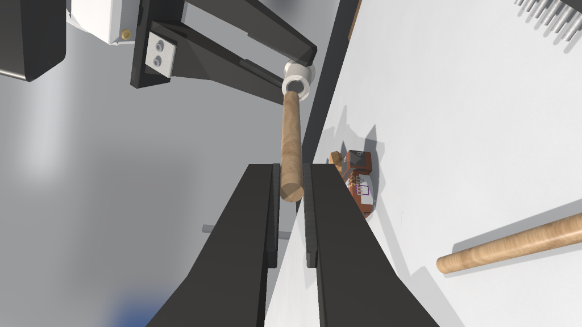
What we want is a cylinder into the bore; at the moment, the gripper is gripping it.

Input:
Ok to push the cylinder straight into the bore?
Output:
No. Swing the cylinder's rear end 5.6 deg to the left, pivoting on its tip. Move the cylinder 0.8 mm to the right and 3.8 mm nearer to the camera. Then slide it straight in.
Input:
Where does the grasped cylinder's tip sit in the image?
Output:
[291, 98]
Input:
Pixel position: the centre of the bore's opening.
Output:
[295, 88]
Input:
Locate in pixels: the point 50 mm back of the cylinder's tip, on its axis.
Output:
[291, 167]
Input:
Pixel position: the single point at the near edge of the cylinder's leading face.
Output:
[293, 91]
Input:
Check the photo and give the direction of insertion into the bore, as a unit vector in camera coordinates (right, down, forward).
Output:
[0.09, -0.51, 0.85]
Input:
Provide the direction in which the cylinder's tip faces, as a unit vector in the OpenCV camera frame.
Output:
[0.00, -0.55, 0.84]
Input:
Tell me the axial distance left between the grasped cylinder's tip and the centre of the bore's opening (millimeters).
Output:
1.5 mm
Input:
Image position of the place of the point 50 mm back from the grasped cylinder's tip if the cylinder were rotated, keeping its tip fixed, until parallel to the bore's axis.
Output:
[275, 161]
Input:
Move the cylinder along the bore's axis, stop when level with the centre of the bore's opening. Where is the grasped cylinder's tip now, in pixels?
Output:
[291, 97]
